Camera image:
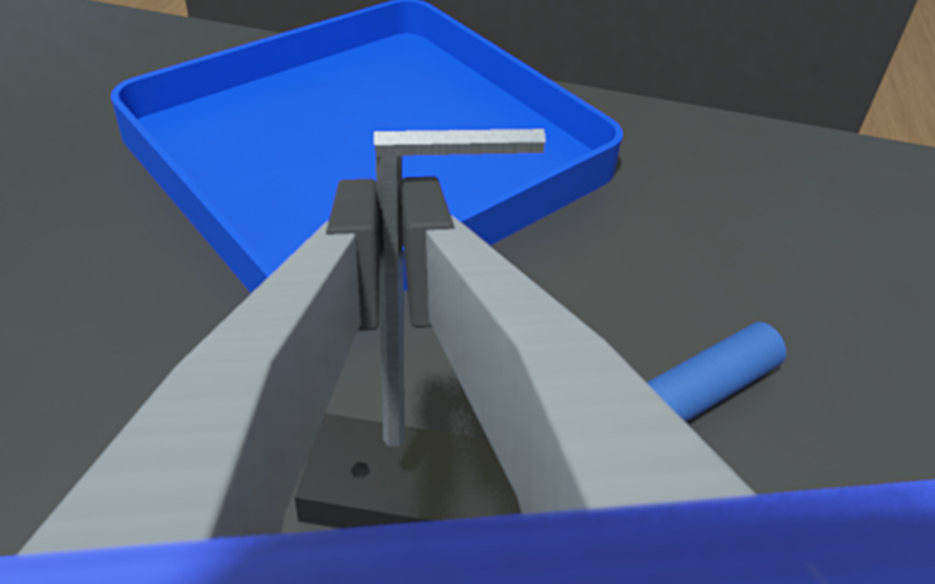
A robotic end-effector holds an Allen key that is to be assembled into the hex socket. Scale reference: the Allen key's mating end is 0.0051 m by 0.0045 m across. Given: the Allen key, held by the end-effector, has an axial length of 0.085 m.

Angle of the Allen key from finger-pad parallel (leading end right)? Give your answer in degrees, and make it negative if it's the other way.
-1.2
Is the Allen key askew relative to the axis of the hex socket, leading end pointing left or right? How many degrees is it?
0.6° right
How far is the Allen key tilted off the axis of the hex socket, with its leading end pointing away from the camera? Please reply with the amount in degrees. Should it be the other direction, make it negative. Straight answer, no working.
-5.5
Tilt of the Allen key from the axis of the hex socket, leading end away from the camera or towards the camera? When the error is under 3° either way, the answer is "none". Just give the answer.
towards
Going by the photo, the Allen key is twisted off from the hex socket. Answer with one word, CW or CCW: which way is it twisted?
CCW
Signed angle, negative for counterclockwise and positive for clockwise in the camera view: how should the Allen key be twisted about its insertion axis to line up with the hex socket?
14.3°
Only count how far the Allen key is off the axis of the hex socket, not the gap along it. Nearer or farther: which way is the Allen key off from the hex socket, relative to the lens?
Nearer
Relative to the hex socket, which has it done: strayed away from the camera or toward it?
toward
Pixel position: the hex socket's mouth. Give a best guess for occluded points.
(360, 470)
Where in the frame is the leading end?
(394, 439)
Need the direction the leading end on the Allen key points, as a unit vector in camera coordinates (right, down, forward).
[-0.05, 0.82, 0.57]
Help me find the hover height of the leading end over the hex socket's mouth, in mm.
19
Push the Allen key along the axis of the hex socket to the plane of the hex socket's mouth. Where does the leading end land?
(393, 482)
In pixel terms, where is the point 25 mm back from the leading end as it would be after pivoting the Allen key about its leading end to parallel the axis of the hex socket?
(394, 373)
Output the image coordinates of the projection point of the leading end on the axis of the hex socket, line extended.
(358, 426)
